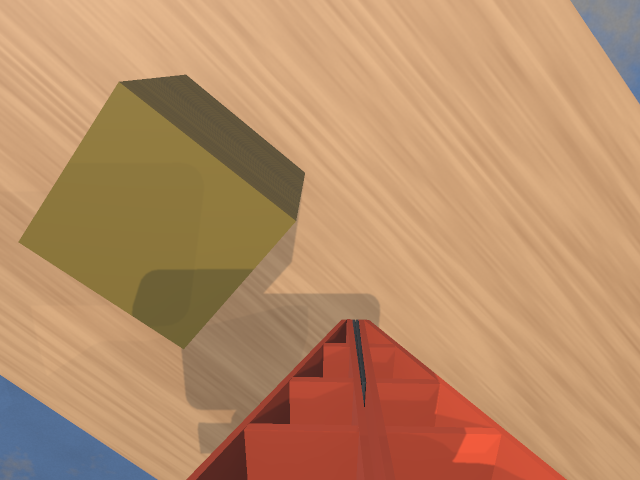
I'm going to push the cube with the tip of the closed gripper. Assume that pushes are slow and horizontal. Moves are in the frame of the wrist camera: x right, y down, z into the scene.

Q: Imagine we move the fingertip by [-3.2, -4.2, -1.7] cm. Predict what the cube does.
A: It slides, and turns counterclockwise by about 35° (seen from above).

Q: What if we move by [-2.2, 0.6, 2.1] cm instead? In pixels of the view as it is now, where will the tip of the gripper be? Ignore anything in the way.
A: [288, 340]

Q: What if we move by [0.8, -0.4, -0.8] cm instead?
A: [383, 329]
